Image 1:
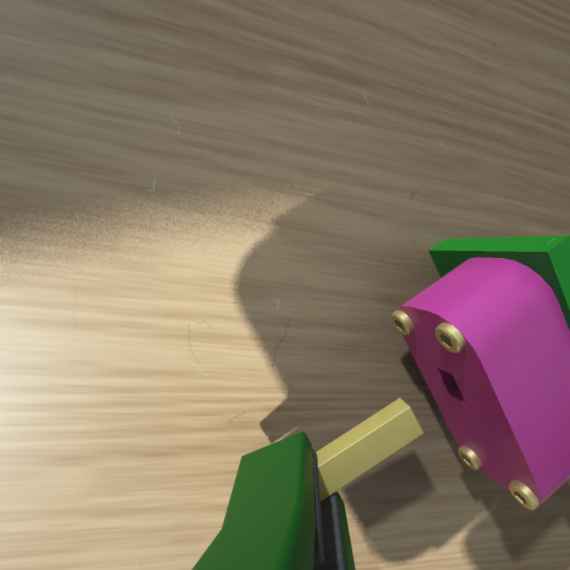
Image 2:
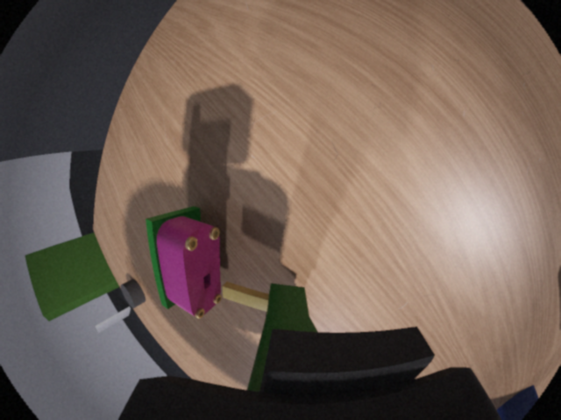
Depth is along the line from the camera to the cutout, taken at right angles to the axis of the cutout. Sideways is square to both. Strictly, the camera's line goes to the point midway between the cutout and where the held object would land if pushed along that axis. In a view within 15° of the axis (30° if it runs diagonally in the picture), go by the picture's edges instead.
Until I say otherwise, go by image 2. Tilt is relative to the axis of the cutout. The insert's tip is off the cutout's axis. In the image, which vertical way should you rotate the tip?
Up
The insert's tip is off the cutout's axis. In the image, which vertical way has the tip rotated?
Down
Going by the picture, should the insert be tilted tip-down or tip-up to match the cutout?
tip-up
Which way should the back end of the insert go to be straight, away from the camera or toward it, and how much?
Toward the camera, 5 degrees.
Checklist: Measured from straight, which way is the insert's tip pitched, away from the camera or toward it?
The tip is pitched 5° toward the camera.
